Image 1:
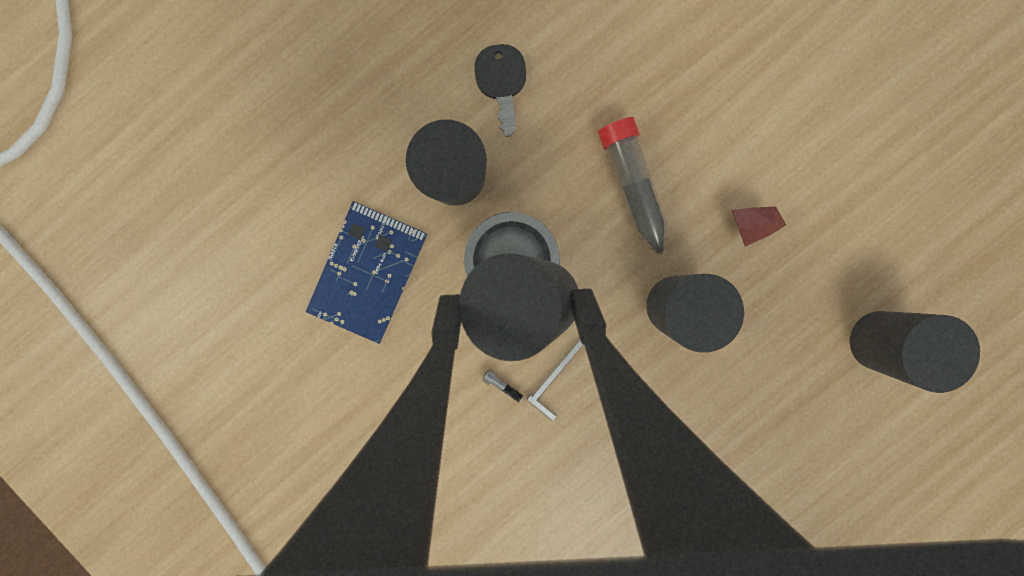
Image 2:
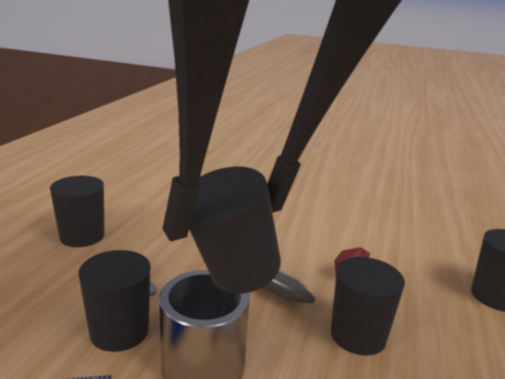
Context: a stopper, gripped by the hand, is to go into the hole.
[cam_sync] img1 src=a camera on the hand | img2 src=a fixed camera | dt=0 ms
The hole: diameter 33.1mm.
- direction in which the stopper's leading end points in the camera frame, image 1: [0.32, -0.04, 0.95]
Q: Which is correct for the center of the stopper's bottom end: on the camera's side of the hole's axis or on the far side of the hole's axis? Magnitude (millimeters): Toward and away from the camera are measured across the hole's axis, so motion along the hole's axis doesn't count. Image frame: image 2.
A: 7.1 mm to the camera's side
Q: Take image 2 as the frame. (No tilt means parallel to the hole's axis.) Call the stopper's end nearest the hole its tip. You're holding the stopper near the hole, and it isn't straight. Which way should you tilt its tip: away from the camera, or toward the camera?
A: toward
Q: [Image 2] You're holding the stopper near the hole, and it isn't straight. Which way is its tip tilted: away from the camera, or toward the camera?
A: away
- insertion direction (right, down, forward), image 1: [-0.01, -0.05, 1.00]
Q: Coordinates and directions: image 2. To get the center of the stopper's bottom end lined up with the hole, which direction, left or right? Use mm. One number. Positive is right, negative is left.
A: -17.4
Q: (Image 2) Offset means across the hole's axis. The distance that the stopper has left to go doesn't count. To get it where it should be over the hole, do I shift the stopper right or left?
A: left
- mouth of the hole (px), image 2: x=204, y=295
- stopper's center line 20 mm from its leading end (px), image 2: x=234, y=230
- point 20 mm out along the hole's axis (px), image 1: x=512, y=260
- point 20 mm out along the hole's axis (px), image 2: x=205, y=258
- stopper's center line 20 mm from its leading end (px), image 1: x=526, y=303
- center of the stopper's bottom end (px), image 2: x=245, y=266
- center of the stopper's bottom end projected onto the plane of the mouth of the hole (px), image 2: x=243, y=306
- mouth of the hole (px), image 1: x=511, y=260
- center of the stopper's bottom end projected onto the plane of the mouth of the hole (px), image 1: x=538, y=295
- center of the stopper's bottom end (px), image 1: x=541, y=299
